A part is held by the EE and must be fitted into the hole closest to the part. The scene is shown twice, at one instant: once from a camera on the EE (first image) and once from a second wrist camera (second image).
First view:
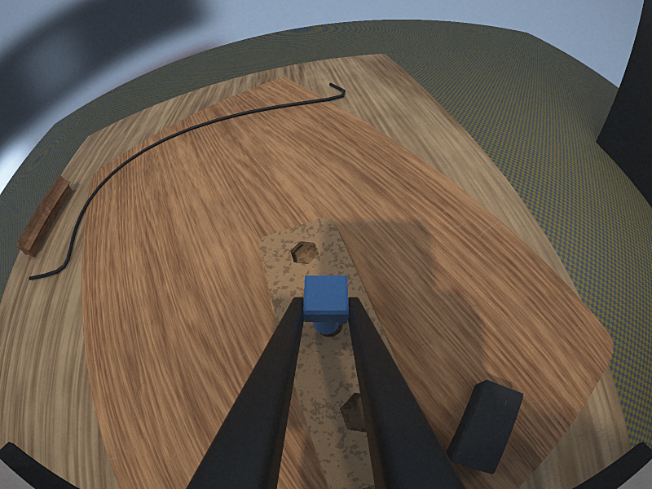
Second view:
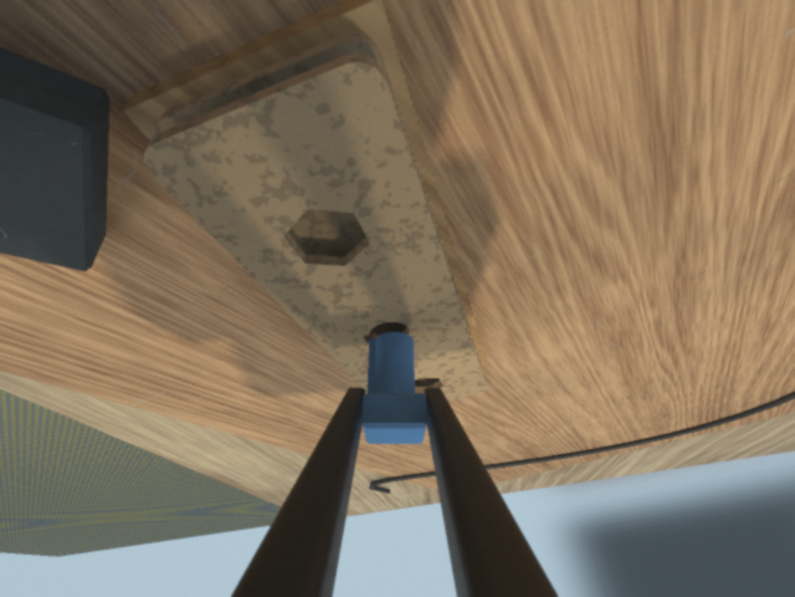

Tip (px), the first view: (325, 322)
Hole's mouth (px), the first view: (329, 324)
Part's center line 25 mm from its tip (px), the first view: (325, 295)
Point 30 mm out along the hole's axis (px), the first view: (321, 294)
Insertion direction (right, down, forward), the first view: [0.11, 0.58, 0.81]
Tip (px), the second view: (394, 341)
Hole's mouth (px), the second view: (389, 333)
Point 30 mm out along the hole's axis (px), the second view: (401, 434)
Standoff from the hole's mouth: 3.3 mm
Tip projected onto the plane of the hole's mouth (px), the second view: (393, 332)
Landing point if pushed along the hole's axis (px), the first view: (326, 325)
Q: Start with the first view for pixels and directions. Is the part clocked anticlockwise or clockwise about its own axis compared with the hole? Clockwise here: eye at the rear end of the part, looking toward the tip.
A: Clockwise
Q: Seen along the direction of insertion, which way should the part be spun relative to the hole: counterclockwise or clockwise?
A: It should be spun counterclockwise.
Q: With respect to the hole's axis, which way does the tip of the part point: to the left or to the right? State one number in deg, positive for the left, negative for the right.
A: +6
